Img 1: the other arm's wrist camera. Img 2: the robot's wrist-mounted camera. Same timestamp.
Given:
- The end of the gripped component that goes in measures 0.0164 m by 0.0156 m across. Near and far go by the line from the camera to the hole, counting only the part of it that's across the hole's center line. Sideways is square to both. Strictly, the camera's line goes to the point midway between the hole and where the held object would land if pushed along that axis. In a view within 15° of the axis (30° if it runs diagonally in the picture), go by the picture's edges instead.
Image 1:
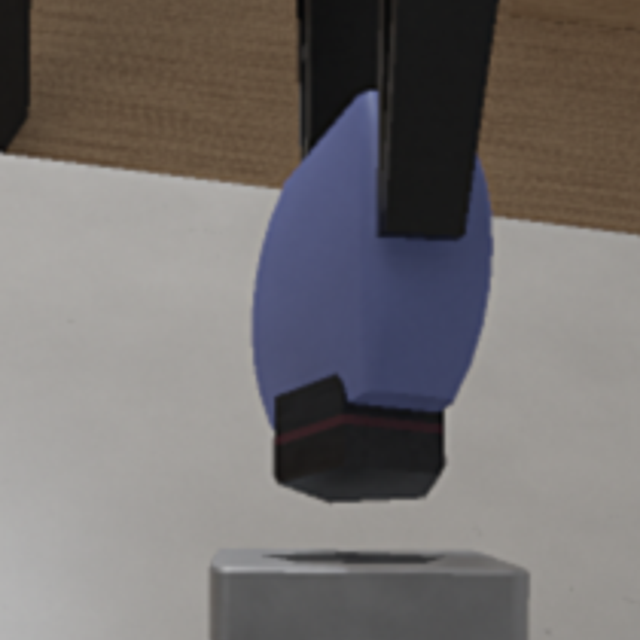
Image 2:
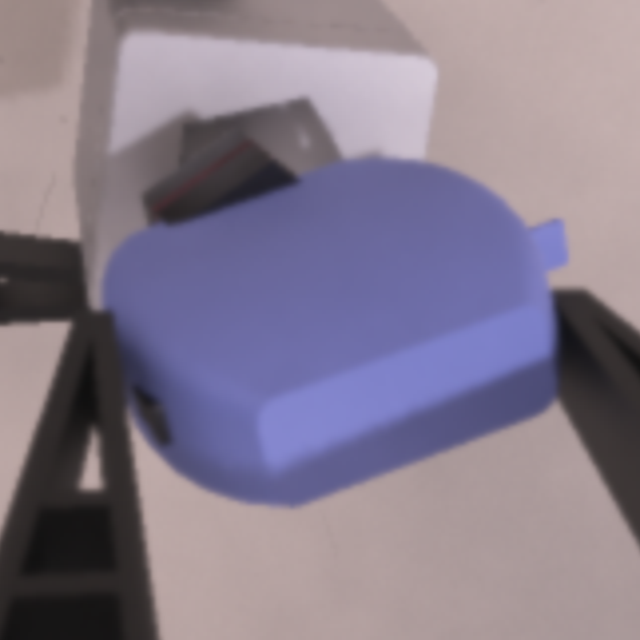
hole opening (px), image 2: [262, 189]
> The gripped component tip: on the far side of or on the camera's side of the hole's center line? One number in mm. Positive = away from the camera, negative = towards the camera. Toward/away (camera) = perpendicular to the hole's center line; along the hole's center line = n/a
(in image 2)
-2
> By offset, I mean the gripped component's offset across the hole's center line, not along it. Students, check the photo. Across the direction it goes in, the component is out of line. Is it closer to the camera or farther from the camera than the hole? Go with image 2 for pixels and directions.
Closer
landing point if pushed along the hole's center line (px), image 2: [213, 189]
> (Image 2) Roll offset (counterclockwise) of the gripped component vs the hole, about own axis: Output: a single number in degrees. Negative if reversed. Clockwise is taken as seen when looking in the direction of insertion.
20
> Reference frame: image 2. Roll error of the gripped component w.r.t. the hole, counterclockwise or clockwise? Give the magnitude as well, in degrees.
20° counterclockwise
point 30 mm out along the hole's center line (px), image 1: [356, 256]
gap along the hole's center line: 7 mm
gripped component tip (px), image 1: [363, 486]
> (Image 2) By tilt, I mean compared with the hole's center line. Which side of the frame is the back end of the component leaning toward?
Right
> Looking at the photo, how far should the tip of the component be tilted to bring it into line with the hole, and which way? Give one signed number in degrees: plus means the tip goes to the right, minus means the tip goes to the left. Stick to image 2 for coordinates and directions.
13°
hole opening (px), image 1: [355, 557]
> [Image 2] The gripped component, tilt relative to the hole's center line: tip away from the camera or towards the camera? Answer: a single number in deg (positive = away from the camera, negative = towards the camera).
-7
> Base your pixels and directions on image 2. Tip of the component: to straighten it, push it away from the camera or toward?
Away
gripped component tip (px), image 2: [223, 217]
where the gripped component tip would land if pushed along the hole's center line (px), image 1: [363, 560]
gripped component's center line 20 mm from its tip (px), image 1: [361, 291]
